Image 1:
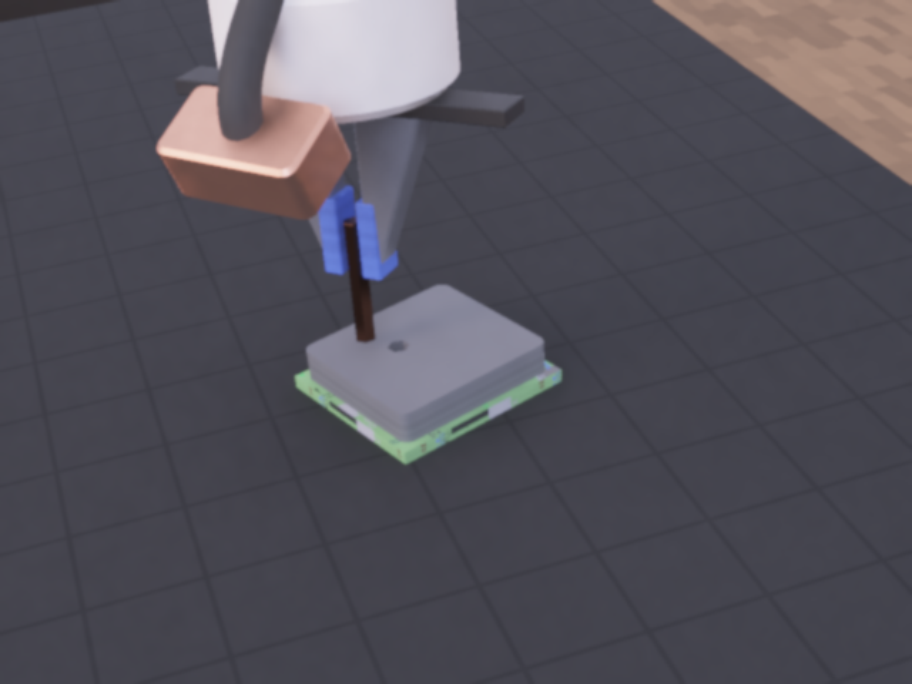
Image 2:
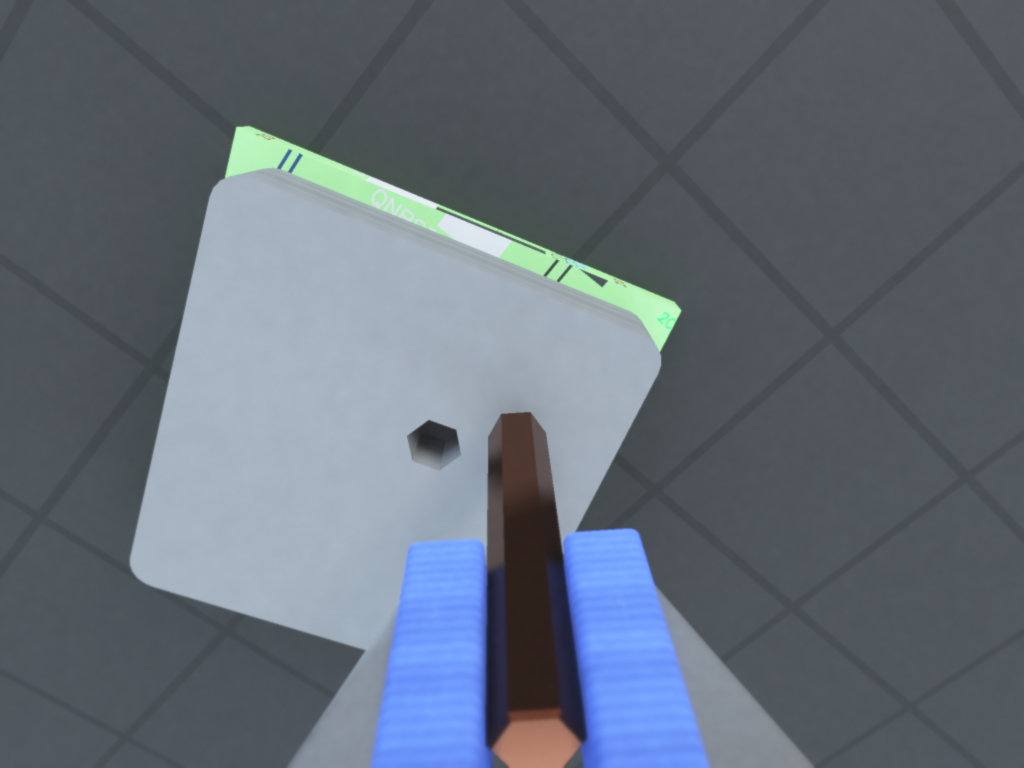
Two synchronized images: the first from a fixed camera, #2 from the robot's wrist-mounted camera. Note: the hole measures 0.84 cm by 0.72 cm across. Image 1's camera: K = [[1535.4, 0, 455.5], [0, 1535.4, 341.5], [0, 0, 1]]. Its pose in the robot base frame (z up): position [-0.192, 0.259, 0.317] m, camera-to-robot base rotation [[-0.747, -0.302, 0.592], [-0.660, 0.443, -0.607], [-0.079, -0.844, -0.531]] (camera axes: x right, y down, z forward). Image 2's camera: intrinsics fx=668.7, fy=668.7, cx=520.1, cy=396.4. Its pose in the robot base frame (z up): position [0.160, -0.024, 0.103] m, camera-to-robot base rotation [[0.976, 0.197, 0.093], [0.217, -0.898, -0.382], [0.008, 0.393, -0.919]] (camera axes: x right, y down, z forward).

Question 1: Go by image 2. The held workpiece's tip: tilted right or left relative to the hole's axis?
Left

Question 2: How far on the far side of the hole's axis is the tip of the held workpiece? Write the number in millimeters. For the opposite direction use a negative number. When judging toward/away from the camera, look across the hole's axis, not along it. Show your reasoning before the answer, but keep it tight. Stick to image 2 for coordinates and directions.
Image 2: tip at (517, 433), hole at (434, 445)
Image 1: tip at (366, 338), hole at (398, 346)
Let g be the gap along the axis, d the offset away from image 2's camera, and s the offset to the right in image 2
s ≈ 11.5 mm
In image 2 it looks -4.3 mm out along the axis: 0.47 g + 0.88 d - 0.11 s = -4.3
In image 1 it looks 4.2 mm out along the axis: 0.85 g + 0.39 d + 0.35 s = 4.2
Solving: g = 2.4 mm, d = -4.7 mm
Final answer: -4.7

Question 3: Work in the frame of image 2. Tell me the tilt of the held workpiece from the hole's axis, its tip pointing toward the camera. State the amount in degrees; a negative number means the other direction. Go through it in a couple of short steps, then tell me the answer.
Tip at (517, 433)
30 mm back along its center line: (526, 584)
If it were straight, that would be at (518, 567)
The difference has a component of 16.0 px away from the camera
At about 8.25 px/mm, that's 16.0 / 8.25 = 1.9 mm
Its back end leans asin(1.9 / 30) = 4° that way, so its tip points toward the camera
Final answer: 4
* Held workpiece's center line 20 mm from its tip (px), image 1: (360, 290)
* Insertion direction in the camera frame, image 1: [0.08, 0.84, 0.53]
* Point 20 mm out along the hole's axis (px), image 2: (415, 524)
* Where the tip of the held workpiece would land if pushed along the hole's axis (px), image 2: (517, 425)
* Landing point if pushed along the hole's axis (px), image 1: (366, 343)

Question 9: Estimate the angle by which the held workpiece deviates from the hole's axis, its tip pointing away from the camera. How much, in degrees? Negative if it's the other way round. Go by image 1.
-4

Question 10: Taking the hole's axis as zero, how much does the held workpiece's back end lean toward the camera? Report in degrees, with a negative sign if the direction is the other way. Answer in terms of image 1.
-4

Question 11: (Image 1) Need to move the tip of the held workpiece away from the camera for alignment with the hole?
No

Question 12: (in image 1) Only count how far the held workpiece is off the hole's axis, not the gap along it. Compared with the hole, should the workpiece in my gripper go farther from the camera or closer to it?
It should go closer to the camera.
